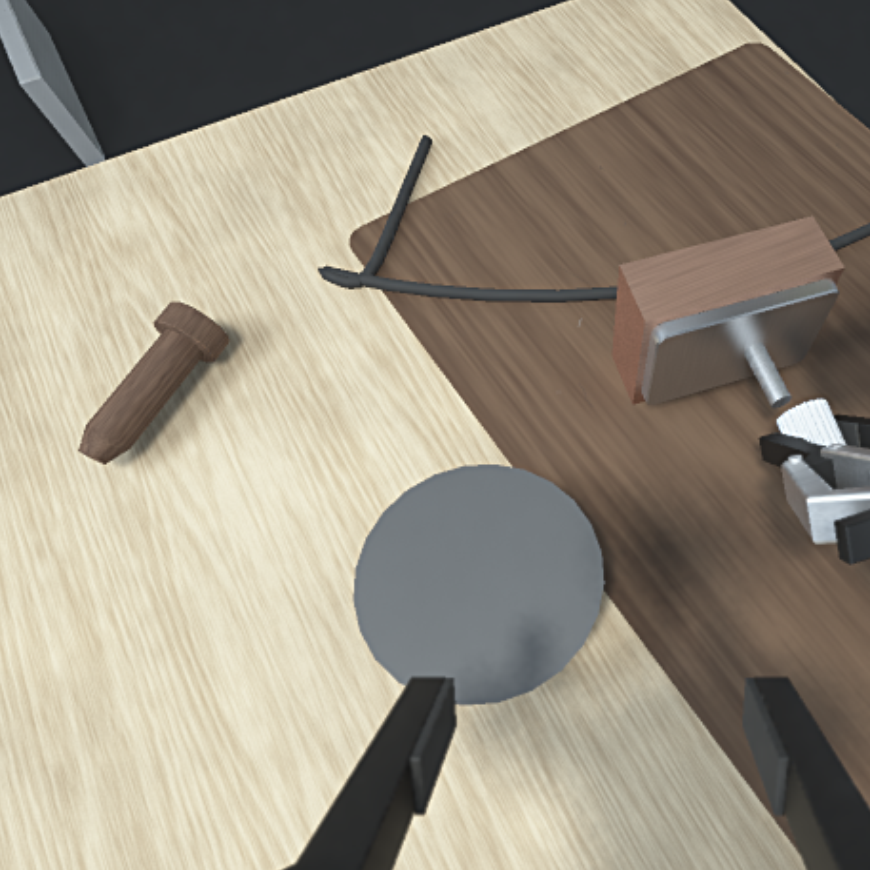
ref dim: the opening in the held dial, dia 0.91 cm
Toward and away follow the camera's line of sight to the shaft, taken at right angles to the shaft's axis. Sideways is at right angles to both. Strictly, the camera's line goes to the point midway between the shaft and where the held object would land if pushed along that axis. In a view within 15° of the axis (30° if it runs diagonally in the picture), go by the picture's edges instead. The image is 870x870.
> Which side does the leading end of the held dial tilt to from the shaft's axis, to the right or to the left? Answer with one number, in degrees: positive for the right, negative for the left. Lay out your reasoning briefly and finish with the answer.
Leading end at [801, 411]
10 mm back along its center line: [810, 433]
If it were straight, that would be at [811, 431]
The difference has a component of 1.8 px to the left
At about 2.59 px/mm, that's 1.8 / 2.59 = 0.7 mm
Its back end leans asin(0.7 / 10) = 4° that way, so its leading end points to the right
=> 4
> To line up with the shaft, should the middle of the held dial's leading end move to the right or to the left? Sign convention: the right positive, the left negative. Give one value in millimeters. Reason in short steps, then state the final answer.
Leading end at [801, 411], shaft at [781, 402]
Gap along the axis ≈ 6.5 mm
Pushed straight on, it lands at [794, 398]
Its miss has a component of 13.0 px to the right
Scale that way ≈ 2.53 px/mm
Offset = 13.0 / 2.53 = 5.1 mm
=> -5.1
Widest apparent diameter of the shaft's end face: 22 px
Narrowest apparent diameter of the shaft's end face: 8 px
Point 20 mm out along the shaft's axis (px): [802, 442]
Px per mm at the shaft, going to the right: 2.5
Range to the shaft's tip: 28.3 cm
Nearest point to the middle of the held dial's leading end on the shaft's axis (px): [788, 415]
